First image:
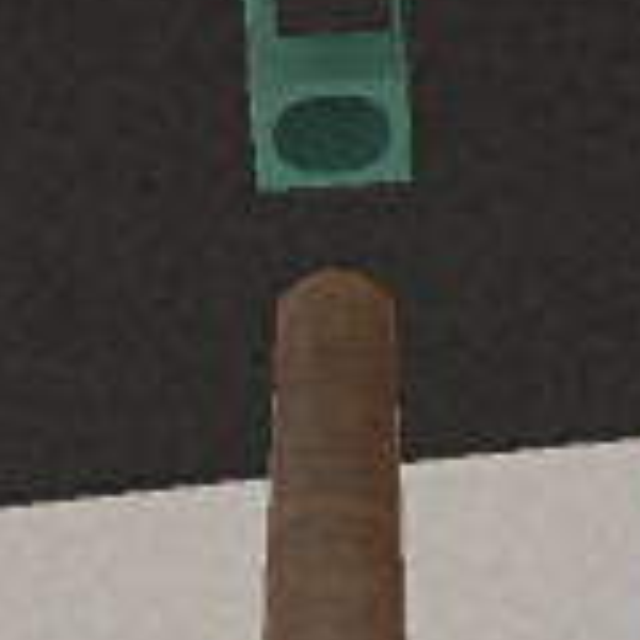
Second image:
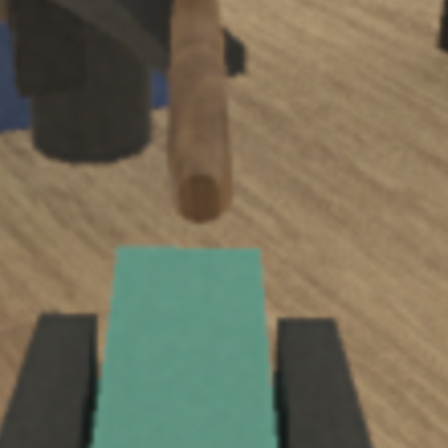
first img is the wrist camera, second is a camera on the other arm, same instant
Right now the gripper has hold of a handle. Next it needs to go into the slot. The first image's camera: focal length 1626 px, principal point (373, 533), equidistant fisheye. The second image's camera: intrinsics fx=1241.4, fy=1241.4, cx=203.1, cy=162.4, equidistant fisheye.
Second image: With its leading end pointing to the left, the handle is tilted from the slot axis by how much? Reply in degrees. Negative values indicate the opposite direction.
-1
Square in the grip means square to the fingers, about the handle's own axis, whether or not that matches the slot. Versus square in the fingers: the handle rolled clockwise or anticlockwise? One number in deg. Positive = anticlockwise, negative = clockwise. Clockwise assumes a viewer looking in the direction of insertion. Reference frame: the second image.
-3
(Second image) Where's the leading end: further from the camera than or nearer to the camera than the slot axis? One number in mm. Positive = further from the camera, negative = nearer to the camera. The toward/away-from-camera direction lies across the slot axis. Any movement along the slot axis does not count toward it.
-1
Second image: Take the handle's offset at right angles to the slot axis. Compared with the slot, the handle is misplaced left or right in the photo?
Right
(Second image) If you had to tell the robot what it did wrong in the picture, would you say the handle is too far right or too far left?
I'd say it's too far right.
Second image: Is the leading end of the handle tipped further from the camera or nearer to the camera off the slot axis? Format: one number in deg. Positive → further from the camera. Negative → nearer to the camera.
3
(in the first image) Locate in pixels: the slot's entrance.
(332, 135)
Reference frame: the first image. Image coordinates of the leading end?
(336, 290)
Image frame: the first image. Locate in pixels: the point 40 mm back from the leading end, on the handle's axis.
(334, 577)
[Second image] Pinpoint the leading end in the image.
(200, 198)
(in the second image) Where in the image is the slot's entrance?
(187, 320)
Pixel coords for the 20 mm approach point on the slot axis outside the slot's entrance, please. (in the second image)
(189, 232)
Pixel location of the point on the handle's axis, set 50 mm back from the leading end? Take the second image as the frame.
(197, 49)
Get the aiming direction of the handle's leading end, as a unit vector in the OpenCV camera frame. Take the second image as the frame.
[0.01, 0.46, -0.89]
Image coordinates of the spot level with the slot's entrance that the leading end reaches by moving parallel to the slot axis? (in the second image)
(199, 315)
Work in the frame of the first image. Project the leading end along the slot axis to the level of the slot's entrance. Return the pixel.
(326, 144)
